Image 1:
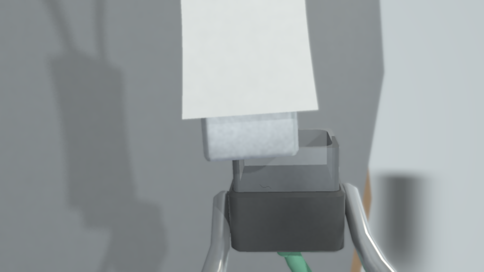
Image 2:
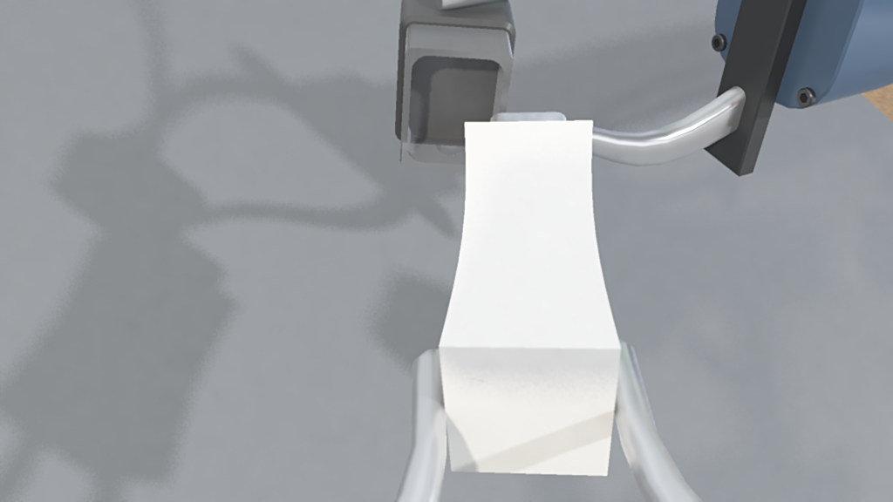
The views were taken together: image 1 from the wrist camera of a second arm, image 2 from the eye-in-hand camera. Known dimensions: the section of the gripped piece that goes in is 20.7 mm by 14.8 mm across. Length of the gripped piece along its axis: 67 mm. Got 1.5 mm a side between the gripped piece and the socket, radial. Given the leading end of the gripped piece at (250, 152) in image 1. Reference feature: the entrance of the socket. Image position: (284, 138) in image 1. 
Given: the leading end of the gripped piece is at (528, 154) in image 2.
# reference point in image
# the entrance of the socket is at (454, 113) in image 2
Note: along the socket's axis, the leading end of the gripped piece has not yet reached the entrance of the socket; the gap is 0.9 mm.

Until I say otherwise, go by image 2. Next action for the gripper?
Swing the gripped piece's rear end 5 deg right, pivoting on its tip. Twist it 8 deg clockwise, as seen from its rear end. Move the gripped piece 13.8 mm left and 11.1 mm closer to the camera. Then guide it straight in.
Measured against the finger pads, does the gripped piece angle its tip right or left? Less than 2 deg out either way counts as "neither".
right
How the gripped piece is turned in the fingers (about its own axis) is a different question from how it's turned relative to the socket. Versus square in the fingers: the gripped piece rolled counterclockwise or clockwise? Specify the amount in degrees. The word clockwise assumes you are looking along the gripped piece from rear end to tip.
1 deg clockwise
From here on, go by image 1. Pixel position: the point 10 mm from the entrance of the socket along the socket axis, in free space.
(283, 100)
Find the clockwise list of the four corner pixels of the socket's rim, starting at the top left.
(243, 131), (326, 129), (333, 146), (236, 148)
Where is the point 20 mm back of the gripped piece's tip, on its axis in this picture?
(244, 64)
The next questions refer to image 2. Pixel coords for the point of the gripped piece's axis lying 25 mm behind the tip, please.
(528, 230)
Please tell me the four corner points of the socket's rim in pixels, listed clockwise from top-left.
(412, 54), (506, 60), (491, 166), (406, 161)
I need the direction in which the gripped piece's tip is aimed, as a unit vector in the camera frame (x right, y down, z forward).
[0.08, -0.64, 0.77]
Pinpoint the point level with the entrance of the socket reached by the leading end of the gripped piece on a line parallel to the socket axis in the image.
(527, 152)
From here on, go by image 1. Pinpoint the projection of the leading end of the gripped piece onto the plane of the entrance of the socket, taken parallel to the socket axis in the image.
(250, 156)
